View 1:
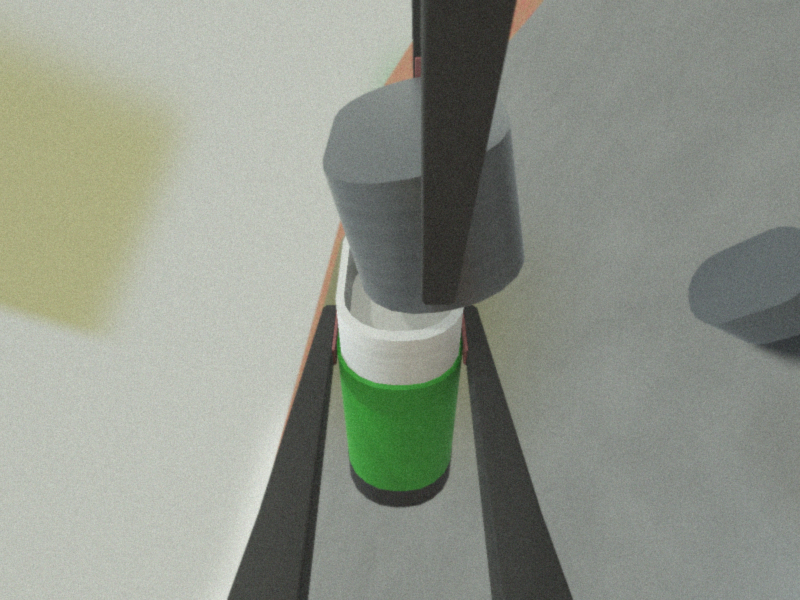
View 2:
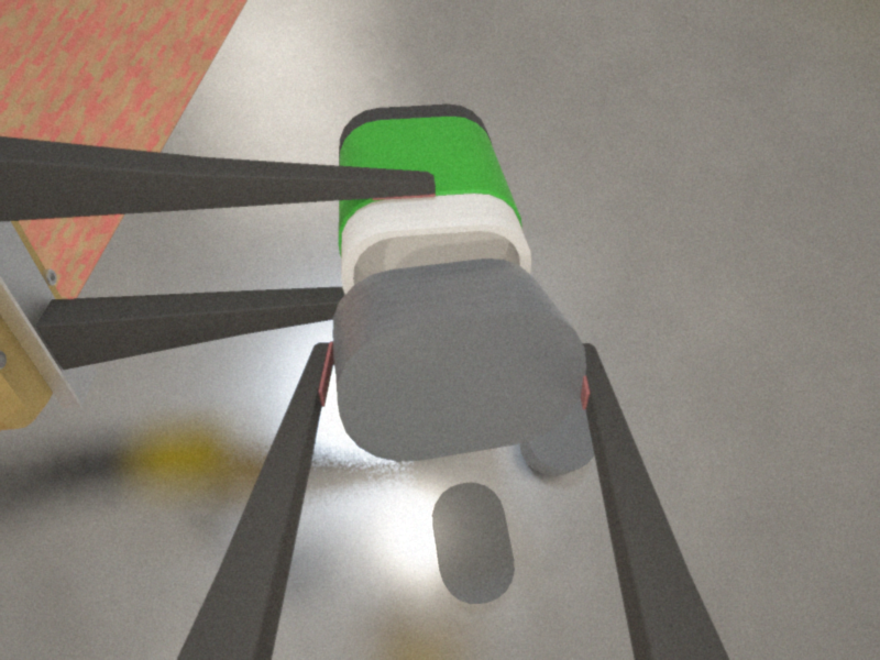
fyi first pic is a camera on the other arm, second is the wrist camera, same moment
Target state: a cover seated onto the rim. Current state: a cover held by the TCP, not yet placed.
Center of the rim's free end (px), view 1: (399, 268)
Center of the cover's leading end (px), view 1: (438, 237)
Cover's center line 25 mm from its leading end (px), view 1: (416, 133)
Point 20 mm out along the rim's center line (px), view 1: (399, 195)
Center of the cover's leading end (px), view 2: (440, 326)
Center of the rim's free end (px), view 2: (437, 276)
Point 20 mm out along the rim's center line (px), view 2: (447, 329)
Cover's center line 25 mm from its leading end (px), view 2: (462, 382)
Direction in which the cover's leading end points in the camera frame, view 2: [-0.18, -0.49, 0.85]
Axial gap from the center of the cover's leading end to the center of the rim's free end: 9 mm
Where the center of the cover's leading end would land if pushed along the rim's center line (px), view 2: (436, 303)
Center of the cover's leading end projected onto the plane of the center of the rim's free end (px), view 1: (437, 269)
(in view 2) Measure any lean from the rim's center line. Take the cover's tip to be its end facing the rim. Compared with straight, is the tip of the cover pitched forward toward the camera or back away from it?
The tip is pitched back away from the camera.
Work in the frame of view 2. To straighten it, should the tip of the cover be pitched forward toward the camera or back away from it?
The tip should be pitched forward toward the camera.
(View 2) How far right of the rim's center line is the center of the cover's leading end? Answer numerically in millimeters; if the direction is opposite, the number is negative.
-2
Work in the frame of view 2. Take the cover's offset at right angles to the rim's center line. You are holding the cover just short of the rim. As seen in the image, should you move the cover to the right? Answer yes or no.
Yes
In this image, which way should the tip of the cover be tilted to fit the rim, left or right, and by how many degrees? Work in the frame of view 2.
Right, 6 degrees
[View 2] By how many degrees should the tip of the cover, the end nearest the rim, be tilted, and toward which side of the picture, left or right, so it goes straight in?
6° to the right
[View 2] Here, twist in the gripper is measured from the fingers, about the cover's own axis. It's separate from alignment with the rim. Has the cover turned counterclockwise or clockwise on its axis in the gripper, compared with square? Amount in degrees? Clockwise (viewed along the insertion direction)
Counterclockwise, 2°
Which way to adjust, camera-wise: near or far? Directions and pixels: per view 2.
Near.
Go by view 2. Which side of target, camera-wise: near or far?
Far.
